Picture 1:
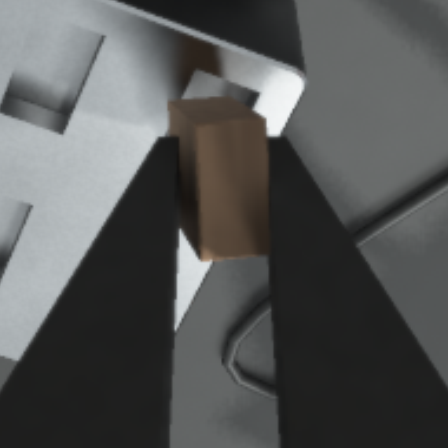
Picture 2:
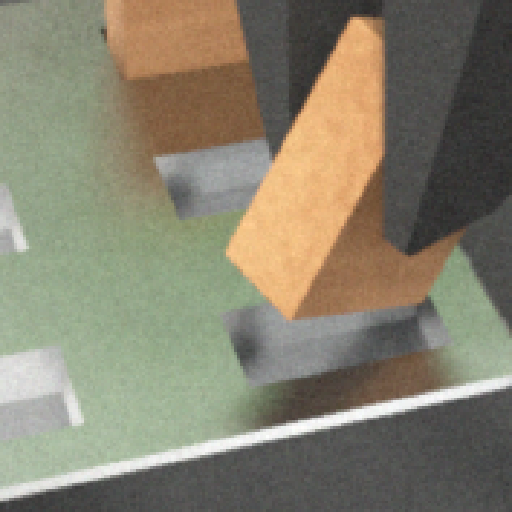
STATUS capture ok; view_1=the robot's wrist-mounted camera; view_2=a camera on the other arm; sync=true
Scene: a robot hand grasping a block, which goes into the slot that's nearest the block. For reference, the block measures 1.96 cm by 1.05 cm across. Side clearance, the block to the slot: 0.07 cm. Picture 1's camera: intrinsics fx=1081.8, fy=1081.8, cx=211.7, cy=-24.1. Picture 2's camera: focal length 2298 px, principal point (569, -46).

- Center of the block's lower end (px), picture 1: (201, 156)
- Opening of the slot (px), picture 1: (204, 129)
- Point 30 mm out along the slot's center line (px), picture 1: (202, 242)
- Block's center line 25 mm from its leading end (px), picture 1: (229, 185)
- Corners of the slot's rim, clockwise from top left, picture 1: (196, 68), (261, 92), (213, 187), (150, 165)
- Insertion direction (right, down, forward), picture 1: [0.00, -0.42, 0.91]
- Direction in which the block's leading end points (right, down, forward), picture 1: [-0.17, -0.01, 0.98]
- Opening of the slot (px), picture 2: (336, 328)
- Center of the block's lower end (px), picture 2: (324, 281)
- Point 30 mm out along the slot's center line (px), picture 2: (338, 83)
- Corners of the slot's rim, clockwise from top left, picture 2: (218, 312), (416, 272), (454, 343), (250, 387)
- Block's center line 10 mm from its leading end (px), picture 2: (369, 201)
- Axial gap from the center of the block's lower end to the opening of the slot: 6.3 mm
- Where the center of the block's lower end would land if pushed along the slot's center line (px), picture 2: (324, 329)
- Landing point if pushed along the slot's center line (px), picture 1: (201, 135)

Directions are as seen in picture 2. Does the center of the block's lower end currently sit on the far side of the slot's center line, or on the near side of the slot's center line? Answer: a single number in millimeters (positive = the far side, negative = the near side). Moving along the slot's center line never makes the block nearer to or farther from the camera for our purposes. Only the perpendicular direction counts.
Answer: -0.3

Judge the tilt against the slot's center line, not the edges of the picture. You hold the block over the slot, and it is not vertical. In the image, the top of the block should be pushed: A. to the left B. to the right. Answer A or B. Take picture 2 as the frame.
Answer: A

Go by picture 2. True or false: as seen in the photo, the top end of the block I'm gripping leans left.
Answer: False

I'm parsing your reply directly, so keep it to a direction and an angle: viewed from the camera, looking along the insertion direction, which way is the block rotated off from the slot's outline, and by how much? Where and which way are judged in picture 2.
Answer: counterclockwise 23.4°

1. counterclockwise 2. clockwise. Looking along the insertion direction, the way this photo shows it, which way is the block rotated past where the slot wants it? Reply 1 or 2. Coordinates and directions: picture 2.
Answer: 1

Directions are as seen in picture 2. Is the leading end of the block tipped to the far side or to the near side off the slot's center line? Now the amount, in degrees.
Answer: Near side, 8.2 degrees

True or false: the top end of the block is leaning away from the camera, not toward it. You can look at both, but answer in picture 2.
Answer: True
